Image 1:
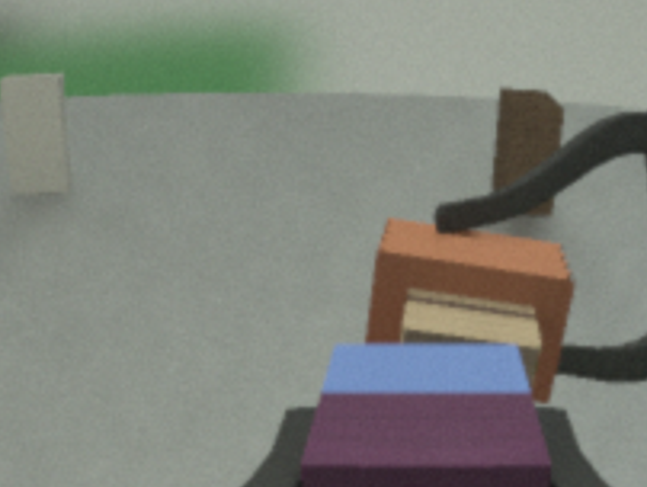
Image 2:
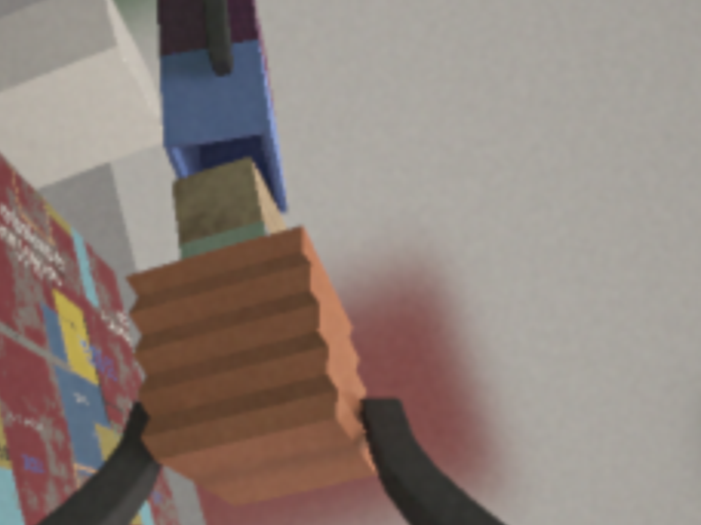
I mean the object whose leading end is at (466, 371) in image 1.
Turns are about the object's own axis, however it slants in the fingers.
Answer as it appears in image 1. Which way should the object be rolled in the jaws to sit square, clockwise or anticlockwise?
Anticlockwise
